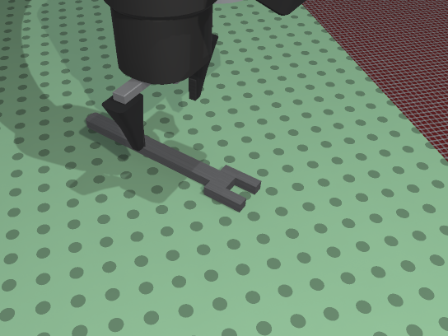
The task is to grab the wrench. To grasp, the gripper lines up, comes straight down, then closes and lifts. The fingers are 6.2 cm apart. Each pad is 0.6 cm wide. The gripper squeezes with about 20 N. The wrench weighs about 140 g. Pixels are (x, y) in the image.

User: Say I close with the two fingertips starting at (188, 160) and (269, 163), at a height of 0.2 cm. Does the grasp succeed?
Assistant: No.
